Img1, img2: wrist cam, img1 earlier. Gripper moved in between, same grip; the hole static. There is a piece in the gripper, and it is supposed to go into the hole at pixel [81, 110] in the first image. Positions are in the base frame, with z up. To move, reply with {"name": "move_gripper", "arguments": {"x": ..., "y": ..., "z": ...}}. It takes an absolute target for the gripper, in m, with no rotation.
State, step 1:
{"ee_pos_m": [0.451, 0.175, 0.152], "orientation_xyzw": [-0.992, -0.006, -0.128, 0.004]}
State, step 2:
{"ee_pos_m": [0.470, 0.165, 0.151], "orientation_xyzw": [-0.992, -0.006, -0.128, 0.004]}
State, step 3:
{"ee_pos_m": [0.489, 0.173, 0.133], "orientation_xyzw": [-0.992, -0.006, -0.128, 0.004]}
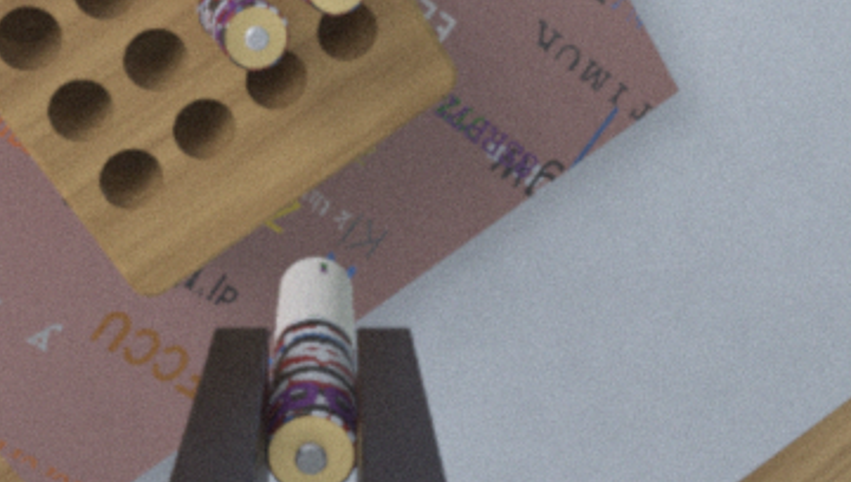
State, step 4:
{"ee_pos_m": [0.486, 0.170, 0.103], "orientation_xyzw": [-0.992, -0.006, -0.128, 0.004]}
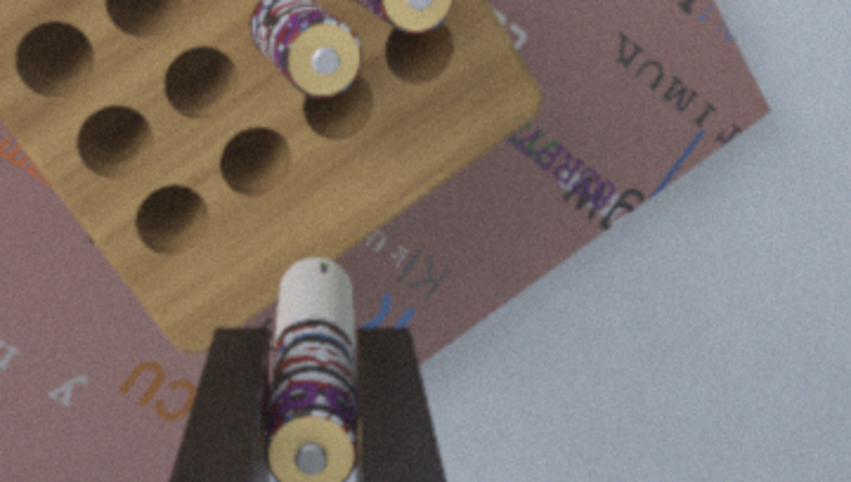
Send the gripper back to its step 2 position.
{"name": "move_gripper", "arguments": {"x": 0.470, "y": 0.165, "z": 0.151}}
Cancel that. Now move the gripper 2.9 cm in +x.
{"name": "move_gripper", "arguments": {"x": 0.515, "y": 0.170, "z": 0.103}}
